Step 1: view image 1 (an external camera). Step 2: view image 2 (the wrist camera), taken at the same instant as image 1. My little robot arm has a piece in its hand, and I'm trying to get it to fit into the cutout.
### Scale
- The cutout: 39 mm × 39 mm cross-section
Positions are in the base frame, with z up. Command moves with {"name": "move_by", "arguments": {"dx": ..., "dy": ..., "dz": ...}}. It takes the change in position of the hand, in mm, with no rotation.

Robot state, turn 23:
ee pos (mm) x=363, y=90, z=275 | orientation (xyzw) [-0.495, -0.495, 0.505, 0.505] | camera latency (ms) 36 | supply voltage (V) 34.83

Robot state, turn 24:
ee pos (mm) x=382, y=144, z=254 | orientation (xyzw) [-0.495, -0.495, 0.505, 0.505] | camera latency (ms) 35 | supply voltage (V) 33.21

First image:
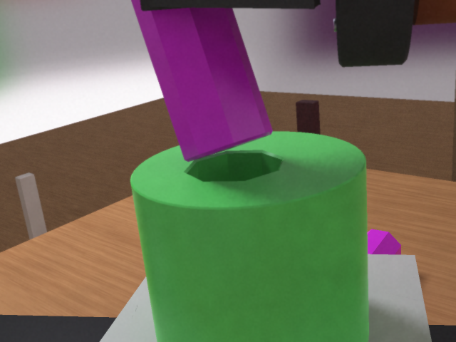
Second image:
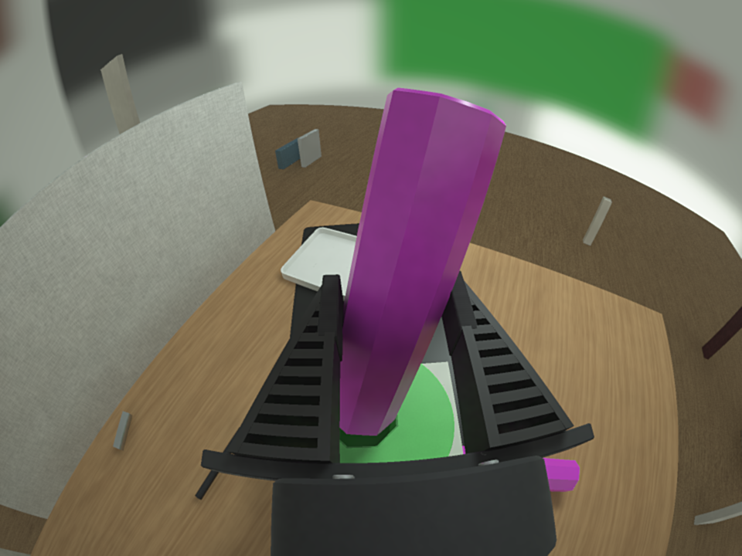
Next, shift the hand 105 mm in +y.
{"name": "move_by", "arguments": {"dx": 0, "dy": 105, "dz": 0}}

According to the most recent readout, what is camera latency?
35 ms

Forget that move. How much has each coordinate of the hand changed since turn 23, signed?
x=19, y=54, z=-21
